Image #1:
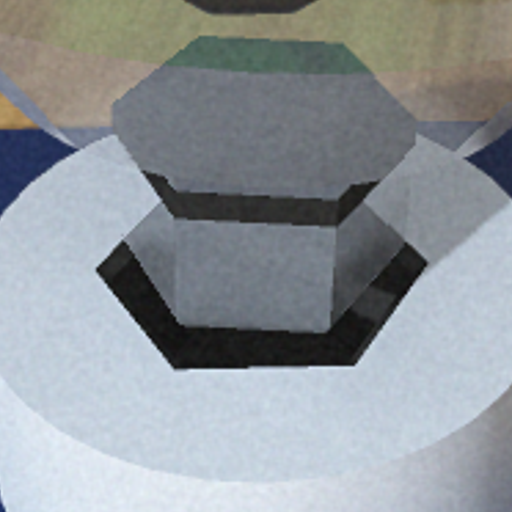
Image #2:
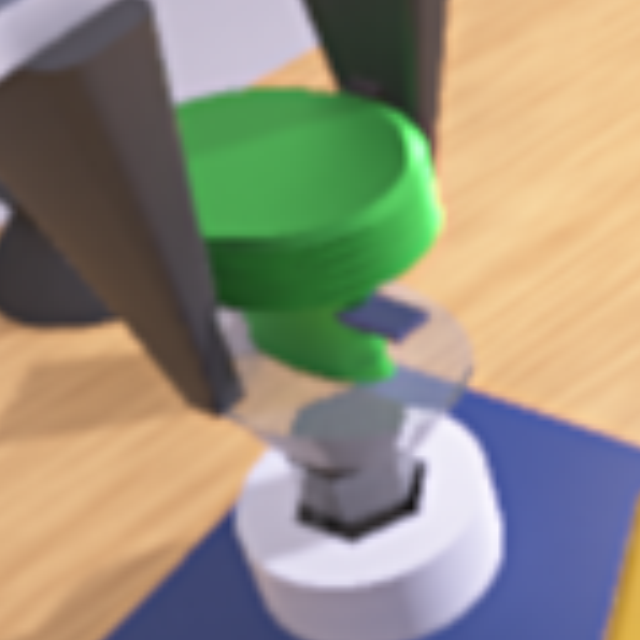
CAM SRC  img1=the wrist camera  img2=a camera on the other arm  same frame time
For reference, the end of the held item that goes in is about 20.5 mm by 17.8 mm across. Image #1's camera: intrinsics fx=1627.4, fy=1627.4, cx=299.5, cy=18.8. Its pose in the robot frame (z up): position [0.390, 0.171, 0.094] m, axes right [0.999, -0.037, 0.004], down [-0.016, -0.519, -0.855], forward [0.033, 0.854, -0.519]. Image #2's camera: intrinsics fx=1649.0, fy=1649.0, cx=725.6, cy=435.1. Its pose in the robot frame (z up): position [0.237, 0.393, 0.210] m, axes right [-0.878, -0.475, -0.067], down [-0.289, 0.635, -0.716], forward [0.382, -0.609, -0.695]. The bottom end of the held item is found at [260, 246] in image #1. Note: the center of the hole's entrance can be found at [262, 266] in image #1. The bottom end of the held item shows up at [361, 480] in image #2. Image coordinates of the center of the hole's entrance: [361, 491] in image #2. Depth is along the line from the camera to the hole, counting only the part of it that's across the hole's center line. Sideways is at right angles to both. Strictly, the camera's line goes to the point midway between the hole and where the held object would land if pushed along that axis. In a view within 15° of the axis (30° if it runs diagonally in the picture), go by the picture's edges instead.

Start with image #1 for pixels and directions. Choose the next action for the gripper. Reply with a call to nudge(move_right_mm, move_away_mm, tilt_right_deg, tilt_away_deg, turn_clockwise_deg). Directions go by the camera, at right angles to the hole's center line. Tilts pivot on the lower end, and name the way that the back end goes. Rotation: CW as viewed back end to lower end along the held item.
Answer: nudge(0.1, 0.4, -2, 2, -4)

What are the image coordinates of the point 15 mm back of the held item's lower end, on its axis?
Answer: [265, 73]

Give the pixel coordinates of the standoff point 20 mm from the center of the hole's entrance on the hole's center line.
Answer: [259, 30]

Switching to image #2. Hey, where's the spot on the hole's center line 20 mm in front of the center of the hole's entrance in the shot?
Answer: [333, 402]

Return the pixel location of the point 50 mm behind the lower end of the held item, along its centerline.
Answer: [281, 229]

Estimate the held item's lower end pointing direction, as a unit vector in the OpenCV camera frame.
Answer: [0.08, 0.74, 0.67]

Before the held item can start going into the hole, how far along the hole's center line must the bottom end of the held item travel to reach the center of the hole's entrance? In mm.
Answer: 2.1 mm

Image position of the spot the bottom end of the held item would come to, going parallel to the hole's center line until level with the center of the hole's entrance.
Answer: [363, 490]

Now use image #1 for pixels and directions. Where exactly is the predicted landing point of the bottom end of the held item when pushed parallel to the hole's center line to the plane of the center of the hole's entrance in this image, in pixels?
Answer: [260, 269]

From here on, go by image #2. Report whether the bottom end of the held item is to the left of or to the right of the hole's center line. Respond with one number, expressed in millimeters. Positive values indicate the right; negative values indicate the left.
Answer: 0.4
